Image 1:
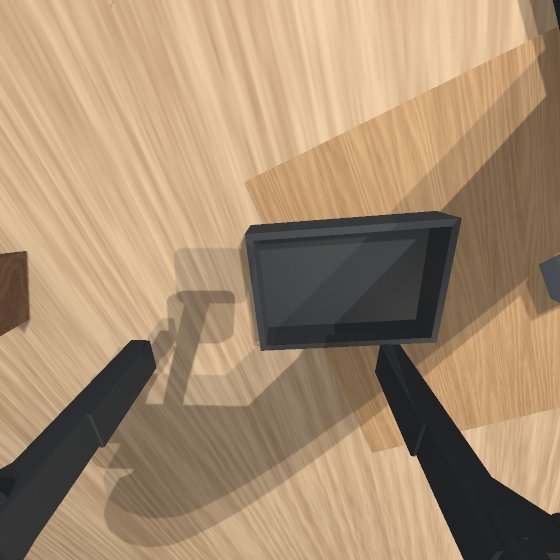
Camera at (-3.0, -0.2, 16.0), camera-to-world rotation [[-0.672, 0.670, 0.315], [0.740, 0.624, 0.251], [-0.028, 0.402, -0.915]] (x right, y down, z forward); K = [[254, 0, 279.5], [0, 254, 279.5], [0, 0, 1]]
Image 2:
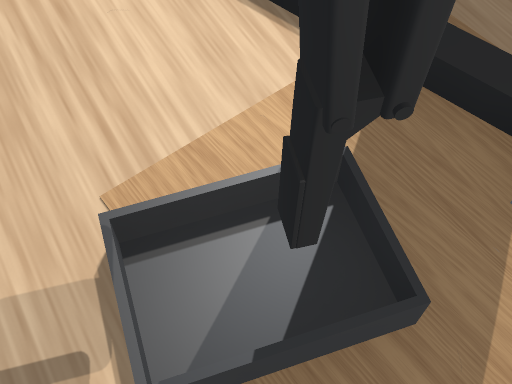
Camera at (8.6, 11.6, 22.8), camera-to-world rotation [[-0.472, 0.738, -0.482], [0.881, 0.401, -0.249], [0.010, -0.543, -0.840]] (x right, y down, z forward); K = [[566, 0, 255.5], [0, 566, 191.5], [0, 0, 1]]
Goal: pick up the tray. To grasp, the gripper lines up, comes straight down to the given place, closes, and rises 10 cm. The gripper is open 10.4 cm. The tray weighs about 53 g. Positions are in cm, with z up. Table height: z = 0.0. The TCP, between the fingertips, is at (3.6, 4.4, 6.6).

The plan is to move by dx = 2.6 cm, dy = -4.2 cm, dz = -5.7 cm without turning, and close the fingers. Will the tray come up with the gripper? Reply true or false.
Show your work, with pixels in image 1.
Open fingertips: (120, 285) and (276, 286)
Their height above the table: 0.9 cm
Way in: clear.
The fingers overlap it by 1.5 cm from their tips.
Width at the pads: 0.3 cm
Once gripped, the pads press on it head-on.
Weight: about 53 g
Center of mass: (343, 281), 5.5 cm horizontally from the middle of where it's gripped
The pads can hold that.
Answer: true
